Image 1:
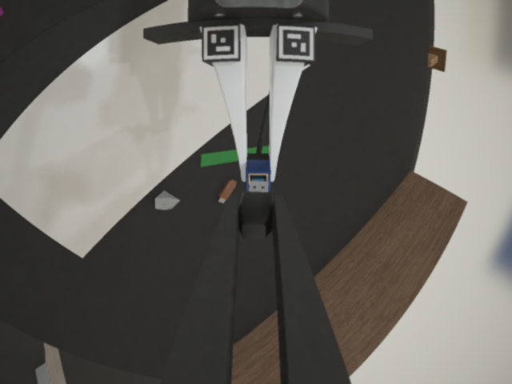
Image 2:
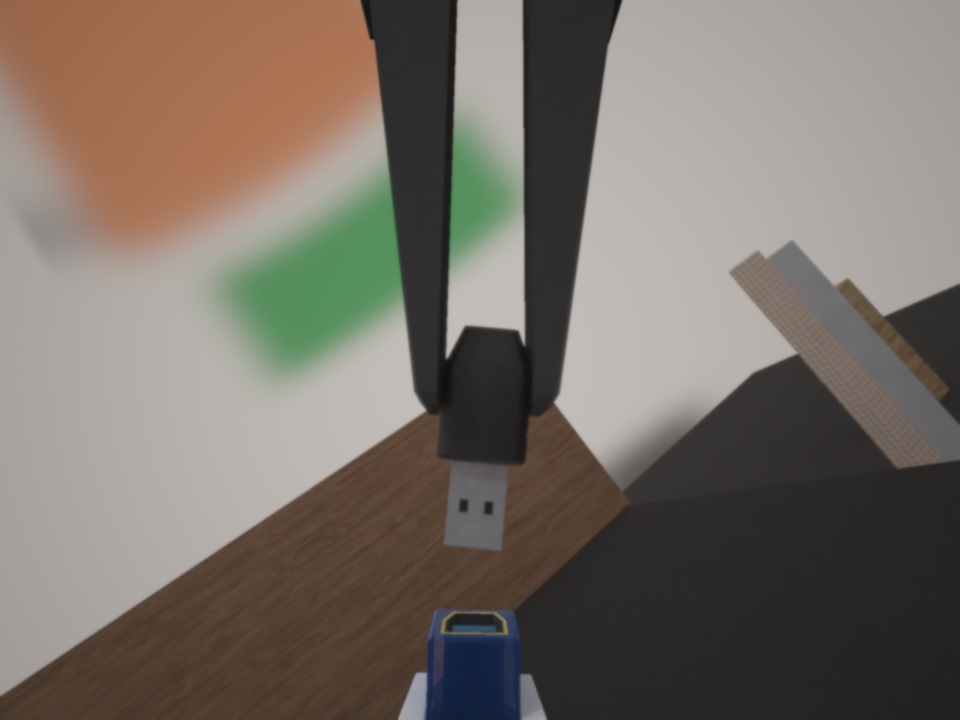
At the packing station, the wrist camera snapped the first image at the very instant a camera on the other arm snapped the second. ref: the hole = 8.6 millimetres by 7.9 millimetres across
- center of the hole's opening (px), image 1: (258, 181)
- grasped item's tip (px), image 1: (259, 188)
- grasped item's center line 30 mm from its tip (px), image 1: (254, 229)
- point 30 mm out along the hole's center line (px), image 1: (258, 218)
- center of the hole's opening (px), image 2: (474, 622)
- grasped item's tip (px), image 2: (472, 542)
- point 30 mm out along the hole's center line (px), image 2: (477, 421)
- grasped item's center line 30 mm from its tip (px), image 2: (490, 339)
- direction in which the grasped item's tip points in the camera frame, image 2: [-0.09, 0.99, -0.11]
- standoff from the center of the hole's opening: 12.3 mm
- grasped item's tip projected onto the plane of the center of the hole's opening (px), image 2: (471, 632)
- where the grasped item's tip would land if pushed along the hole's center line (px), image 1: (259, 175)

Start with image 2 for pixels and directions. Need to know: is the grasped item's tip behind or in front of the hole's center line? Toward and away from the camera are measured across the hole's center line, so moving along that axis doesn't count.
in front

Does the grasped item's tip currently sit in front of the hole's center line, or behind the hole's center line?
in front

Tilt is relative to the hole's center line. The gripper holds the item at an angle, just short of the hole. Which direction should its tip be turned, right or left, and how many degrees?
Right, 4 degrees

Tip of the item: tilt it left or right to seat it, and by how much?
Right by 4°

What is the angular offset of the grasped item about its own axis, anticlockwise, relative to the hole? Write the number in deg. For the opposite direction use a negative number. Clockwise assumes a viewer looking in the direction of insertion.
0
